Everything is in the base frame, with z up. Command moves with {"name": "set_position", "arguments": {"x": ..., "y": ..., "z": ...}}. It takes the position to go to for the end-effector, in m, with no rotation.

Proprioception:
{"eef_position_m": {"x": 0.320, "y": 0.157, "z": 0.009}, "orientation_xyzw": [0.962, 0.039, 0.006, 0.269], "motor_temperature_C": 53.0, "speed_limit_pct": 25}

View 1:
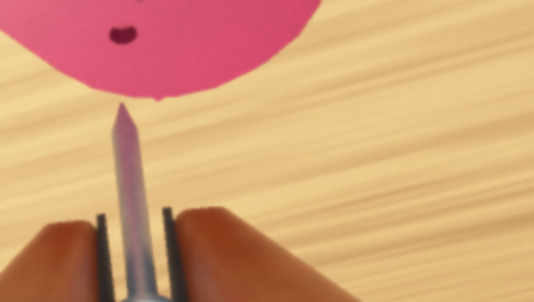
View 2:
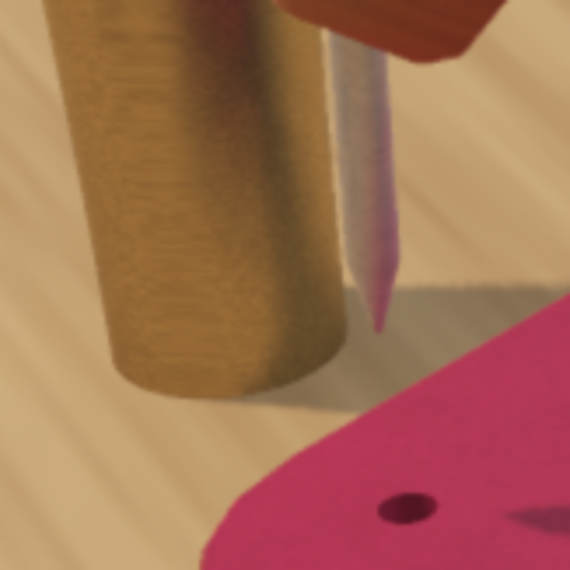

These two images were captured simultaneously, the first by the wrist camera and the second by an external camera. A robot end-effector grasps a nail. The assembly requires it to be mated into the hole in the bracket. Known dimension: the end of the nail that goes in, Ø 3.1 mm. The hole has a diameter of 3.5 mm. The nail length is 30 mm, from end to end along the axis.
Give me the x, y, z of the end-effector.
{"x": 0.320, "y": 0.157, "z": 0.009}

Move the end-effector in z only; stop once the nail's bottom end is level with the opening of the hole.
{"name": "set_position", "arguments": {"x": 0.320, "y": 0.157, "z": -0.002}}

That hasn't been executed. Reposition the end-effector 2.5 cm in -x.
{"name": "set_position", "arguments": {"x": 0.295, "y": 0.157, "z": 0.009}}

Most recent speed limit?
25%
